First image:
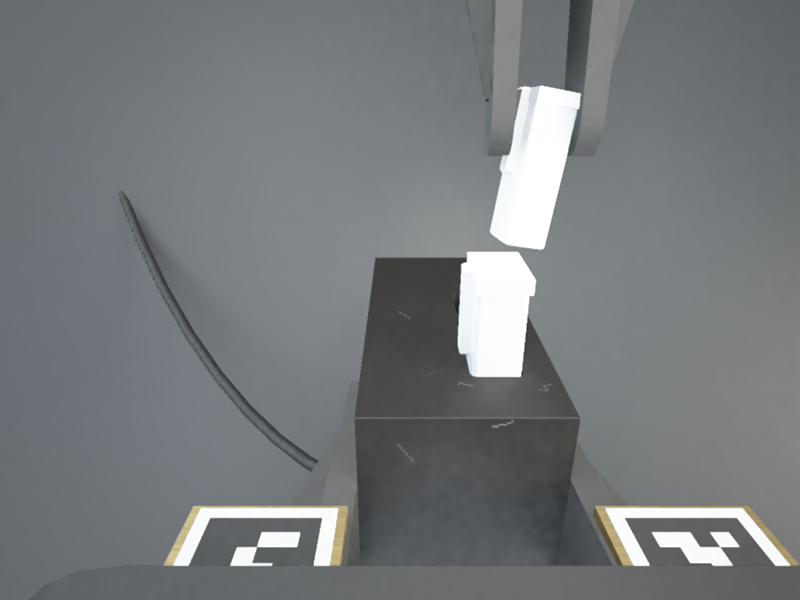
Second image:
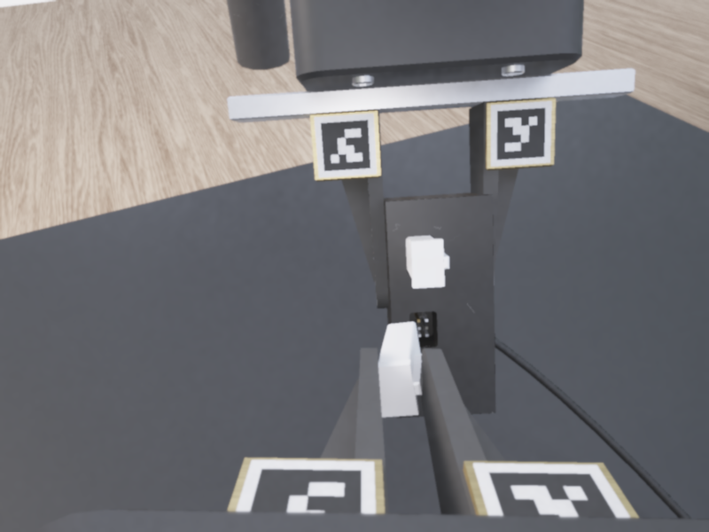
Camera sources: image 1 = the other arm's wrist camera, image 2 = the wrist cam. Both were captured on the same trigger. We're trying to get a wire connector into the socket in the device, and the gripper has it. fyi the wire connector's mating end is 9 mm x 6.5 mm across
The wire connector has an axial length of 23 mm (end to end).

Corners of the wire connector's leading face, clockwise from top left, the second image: (387, 324), (415, 321), (421, 356), (393, 359)
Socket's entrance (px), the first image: (474, 302)
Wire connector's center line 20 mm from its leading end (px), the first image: (545, 112)
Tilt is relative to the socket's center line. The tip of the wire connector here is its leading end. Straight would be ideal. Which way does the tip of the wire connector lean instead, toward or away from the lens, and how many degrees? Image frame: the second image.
Toward the lens, 3°
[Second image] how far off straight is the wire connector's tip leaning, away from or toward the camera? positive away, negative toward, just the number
-3°
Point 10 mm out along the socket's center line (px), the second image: (428, 342)
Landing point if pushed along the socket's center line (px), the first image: (509, 305)
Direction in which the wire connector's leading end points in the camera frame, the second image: [0.17, -0.27, 0.95]
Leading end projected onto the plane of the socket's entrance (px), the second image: (400, 326)
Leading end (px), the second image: (404, 340)
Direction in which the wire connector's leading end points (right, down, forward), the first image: [-0.16, 0.94, 0.30]
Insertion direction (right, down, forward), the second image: [0.02, -0.17, 0.99]
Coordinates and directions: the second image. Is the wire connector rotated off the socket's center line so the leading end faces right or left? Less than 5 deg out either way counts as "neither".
Right
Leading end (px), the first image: (515, 241)
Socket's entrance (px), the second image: (423, 329)
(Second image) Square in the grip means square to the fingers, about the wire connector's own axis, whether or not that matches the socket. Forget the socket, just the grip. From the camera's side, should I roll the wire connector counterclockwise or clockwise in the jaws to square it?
clockwise
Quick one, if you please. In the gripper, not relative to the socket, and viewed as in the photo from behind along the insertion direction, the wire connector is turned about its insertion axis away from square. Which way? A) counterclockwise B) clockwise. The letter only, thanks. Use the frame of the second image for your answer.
A
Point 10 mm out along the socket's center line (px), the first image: (477, 247)
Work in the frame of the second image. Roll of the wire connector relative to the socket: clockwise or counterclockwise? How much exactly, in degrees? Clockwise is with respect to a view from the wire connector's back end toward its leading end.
Counterclockwise, 6 deg
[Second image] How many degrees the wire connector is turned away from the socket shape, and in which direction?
6° counterclockwise
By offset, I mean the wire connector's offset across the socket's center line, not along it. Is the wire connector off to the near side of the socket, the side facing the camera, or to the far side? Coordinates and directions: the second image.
near
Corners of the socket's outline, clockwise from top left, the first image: (451, 291), (490, 291), (499, 314), (456, 314)
